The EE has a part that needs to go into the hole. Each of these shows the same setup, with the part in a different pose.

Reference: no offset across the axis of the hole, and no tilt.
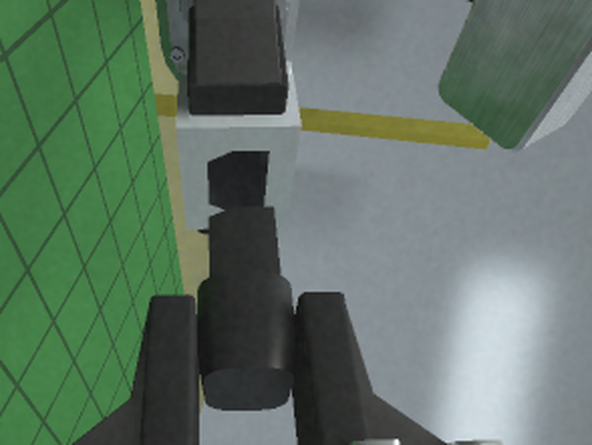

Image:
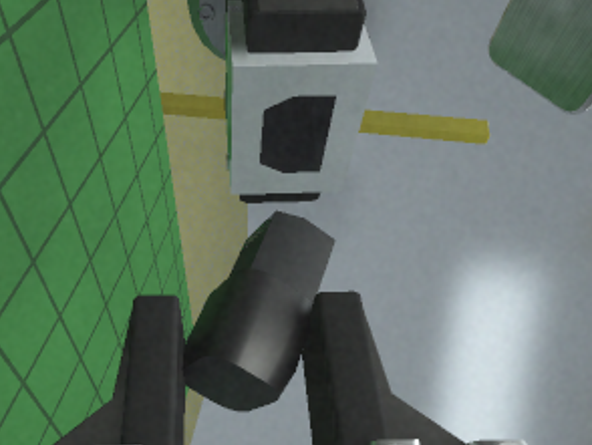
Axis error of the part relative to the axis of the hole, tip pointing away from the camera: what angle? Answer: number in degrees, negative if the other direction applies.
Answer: 6
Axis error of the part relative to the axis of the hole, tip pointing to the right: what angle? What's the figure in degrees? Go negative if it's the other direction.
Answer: 22
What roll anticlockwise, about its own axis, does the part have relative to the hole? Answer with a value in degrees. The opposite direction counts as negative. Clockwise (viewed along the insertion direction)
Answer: -28
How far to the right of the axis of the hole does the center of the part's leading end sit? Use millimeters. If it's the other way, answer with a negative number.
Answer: -4.8
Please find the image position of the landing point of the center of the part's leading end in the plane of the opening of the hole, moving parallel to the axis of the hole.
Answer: [278, 192]
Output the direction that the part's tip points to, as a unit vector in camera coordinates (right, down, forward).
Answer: [0.36, -0.79, 0.50]

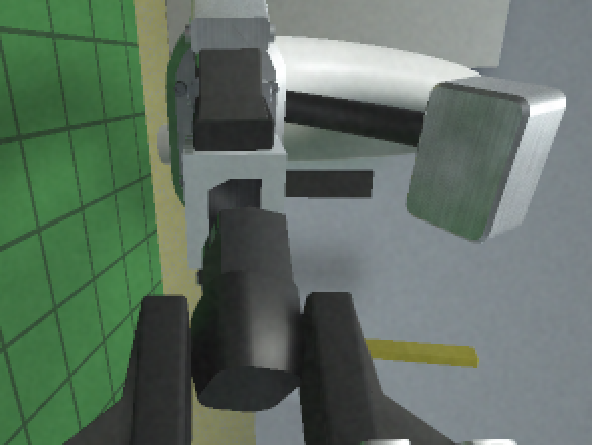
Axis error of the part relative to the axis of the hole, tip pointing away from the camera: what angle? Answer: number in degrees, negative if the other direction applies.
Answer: -26
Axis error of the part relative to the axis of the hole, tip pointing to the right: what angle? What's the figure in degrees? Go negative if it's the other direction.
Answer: 3
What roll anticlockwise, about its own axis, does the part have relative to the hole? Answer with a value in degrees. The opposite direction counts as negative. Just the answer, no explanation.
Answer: -19
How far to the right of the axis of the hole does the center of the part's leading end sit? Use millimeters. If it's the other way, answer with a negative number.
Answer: 0.6
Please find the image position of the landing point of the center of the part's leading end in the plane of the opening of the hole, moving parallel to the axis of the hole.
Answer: [235, 198]
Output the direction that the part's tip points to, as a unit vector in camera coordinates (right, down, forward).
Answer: [-0.02, -0.85, 0.53]

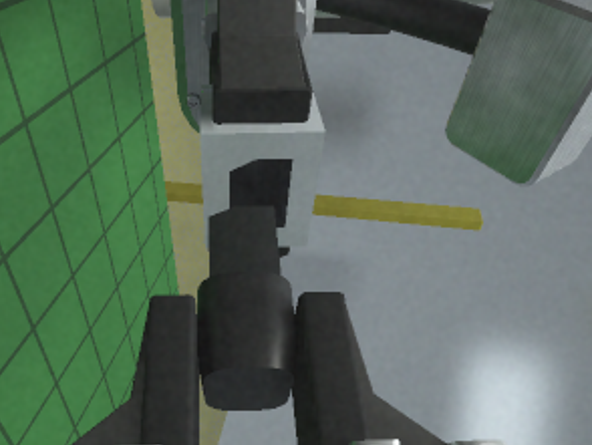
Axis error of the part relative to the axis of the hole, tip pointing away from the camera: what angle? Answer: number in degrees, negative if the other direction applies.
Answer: -9
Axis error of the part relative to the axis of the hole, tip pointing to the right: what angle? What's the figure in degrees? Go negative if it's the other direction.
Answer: 1
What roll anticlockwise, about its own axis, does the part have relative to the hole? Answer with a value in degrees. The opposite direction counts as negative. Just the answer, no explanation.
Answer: 0
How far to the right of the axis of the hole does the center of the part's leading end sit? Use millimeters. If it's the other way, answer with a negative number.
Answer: -4.9
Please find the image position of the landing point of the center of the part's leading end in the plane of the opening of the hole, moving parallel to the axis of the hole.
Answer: [237, 201]
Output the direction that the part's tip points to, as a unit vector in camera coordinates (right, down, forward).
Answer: [-0.02, -0.85, 0.53]

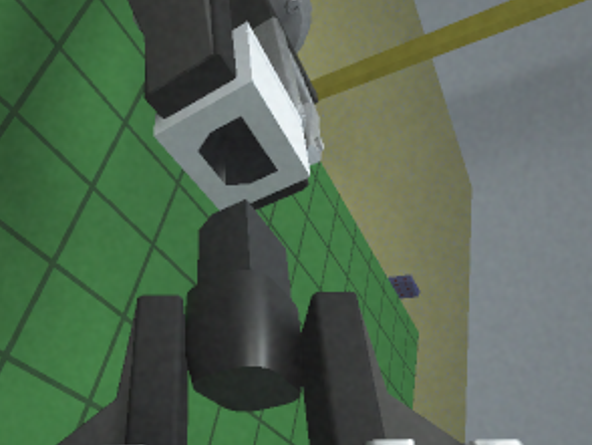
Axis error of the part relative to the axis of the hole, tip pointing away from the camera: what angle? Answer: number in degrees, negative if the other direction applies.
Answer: 0
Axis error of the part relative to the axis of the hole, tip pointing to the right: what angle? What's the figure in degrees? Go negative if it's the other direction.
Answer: 0
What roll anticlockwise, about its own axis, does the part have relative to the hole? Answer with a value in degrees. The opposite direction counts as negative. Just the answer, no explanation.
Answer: 0
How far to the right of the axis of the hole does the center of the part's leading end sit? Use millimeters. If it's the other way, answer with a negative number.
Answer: 0.0
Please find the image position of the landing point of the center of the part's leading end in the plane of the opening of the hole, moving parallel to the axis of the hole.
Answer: [236, 157]
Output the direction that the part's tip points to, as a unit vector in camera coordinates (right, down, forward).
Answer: [-0.02, -0.85, 0.53]
